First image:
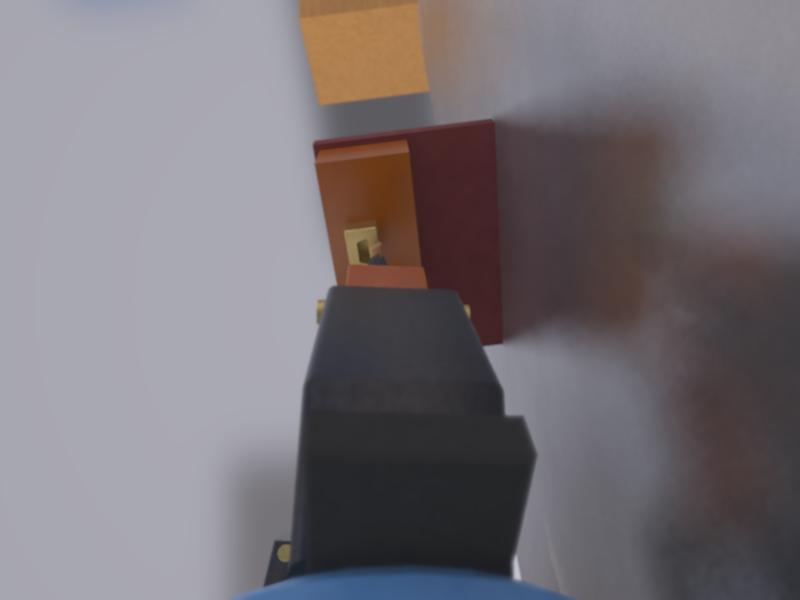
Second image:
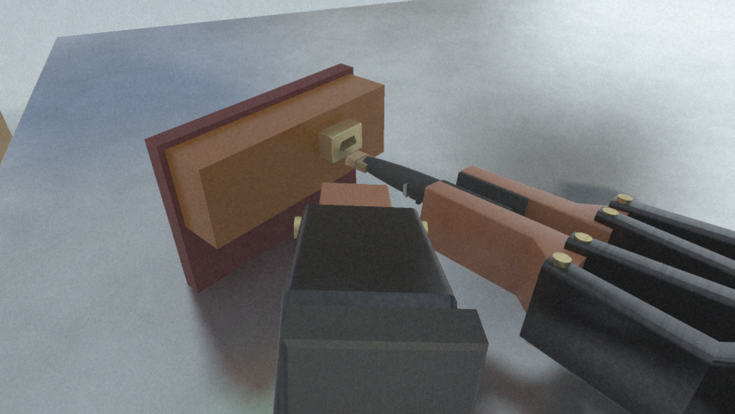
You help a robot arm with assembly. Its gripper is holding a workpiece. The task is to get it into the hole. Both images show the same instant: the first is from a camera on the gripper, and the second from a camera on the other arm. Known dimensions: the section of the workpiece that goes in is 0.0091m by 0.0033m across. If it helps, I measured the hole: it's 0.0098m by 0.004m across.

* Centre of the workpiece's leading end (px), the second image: [352, 156]
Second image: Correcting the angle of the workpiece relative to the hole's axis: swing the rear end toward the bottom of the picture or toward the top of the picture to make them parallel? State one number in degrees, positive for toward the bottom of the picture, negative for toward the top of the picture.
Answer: 0
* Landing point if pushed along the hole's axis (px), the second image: [347, 154]
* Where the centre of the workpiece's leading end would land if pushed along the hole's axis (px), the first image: [377, 251]
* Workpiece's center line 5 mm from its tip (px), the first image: [377, 259]
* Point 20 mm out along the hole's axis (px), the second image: [387, 159]
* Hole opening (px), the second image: [347, 143]
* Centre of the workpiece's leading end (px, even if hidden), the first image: [377, 254]
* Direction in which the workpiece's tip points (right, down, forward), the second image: [-0.75, -0.38, 0.54]
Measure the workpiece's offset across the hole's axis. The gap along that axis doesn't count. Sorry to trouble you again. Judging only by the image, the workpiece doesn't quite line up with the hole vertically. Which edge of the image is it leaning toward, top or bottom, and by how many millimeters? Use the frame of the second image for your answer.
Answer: Bottom, 4.1 mm
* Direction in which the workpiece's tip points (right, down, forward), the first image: [-0.03, -0.45, 0.89]
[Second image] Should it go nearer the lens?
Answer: Yes
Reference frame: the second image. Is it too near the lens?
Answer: No
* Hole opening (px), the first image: [363, 252]
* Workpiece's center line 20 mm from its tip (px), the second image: [392, 174]
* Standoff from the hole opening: 2.6 mm
